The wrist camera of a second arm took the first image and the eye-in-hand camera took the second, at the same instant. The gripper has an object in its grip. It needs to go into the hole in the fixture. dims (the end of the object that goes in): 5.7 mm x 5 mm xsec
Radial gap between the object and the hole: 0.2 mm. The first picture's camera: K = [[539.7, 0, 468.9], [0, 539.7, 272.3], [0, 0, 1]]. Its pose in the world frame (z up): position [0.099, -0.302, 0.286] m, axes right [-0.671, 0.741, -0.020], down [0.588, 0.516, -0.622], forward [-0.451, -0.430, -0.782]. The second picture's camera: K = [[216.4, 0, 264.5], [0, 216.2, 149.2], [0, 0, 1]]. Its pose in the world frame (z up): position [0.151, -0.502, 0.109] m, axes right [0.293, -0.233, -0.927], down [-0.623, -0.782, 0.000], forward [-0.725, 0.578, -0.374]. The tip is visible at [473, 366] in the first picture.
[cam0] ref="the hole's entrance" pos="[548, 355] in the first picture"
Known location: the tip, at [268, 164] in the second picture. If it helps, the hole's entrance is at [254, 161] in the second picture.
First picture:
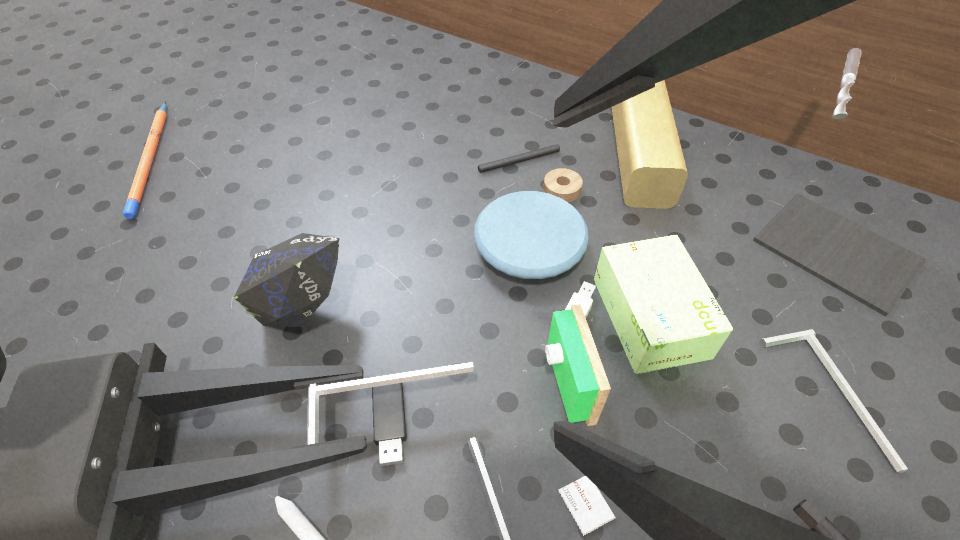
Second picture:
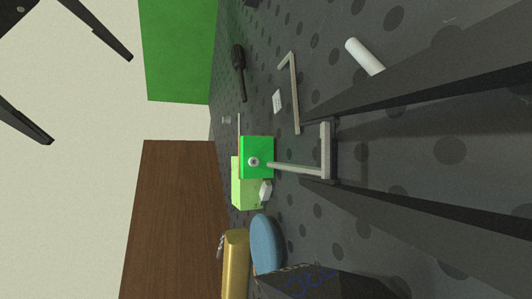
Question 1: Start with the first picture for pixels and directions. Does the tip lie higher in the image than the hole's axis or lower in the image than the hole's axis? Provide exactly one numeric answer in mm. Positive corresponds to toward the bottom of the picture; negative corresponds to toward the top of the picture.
0.0
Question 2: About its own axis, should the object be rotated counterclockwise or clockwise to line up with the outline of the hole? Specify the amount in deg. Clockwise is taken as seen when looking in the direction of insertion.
Unclear from this view: probably between 21° clockwise and 22° counterclockwise. I'd look again from closer, or from another side.
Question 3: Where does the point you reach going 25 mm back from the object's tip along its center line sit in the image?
[426, 373]
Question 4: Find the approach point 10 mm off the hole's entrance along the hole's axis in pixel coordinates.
[529, 357]
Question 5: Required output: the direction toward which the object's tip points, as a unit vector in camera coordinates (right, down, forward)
[0.99, -0.14, 0.08]
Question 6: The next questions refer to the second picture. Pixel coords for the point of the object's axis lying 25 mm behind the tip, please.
[280, 166]
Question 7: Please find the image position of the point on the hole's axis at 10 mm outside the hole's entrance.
[257, 162]
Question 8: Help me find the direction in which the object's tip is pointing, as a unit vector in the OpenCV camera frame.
[-0.37, 0.00, 0.93]
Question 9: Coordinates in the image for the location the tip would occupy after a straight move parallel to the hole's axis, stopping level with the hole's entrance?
[254, 161]
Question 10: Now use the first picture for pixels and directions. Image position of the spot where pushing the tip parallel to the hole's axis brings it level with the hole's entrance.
[548, 355]
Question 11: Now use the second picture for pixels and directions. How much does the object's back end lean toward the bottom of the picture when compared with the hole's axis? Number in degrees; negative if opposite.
0
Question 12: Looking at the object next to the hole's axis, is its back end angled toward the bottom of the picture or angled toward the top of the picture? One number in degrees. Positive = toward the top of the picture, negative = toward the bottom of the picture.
0
